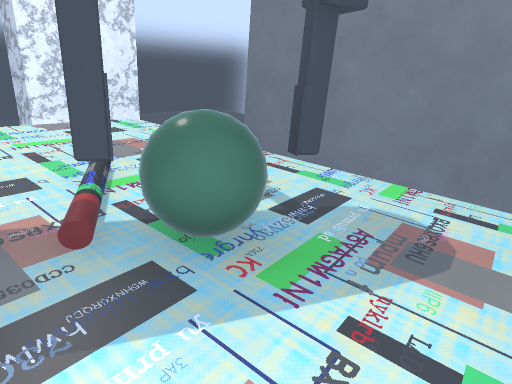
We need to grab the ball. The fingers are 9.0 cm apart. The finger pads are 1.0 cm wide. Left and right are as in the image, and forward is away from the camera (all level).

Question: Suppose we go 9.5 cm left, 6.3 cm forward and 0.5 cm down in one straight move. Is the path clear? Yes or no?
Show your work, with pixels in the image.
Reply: Path of the gripper's tip: [211, 155] to [82, 130]
Height above the table: 5.2 cm to 4.7 cm
After 1.9 cm, a finger hits the ball at [261, 147].
Answer: No
